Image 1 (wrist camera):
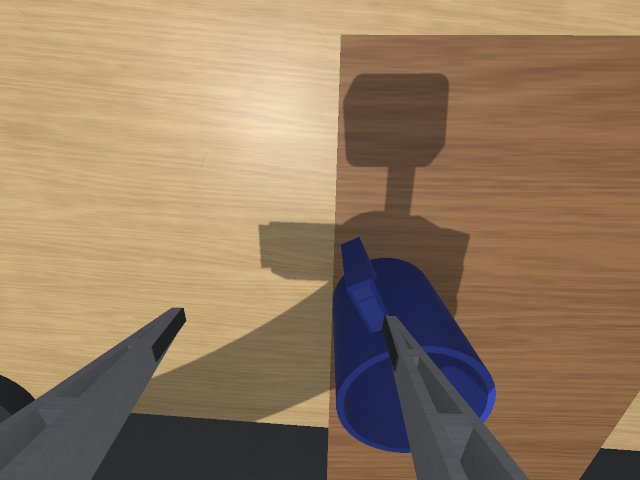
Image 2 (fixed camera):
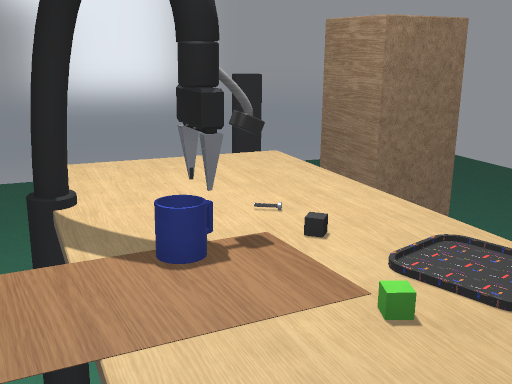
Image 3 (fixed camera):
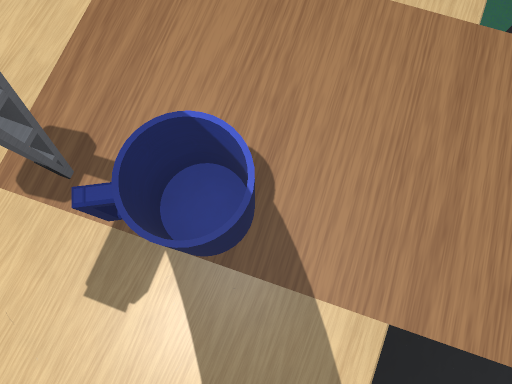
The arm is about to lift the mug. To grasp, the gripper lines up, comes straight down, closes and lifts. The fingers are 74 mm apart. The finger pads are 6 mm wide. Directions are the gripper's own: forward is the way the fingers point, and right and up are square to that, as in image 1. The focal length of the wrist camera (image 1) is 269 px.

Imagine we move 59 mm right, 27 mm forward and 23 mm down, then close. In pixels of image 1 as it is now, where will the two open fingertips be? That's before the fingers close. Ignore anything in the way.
[336, 320] and [485, 326]

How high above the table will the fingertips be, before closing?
59 mm

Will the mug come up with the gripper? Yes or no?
Yes

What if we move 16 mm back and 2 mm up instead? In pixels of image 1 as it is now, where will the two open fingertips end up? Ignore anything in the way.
[159, 343] and [393, 352]

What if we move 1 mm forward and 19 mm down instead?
[194, 351] and [376, 359]

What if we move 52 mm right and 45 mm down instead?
[319, 402] and [488, 409]

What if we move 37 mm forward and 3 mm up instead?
[220, 261] and [369, 266]

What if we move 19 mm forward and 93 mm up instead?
[164, 23] and [409, 30]

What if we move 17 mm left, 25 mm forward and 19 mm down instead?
[182, 311] and [333, 317]

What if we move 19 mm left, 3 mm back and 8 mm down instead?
[133, 334] and [330, 342]

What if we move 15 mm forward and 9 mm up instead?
[199, 272] and [378, 279]
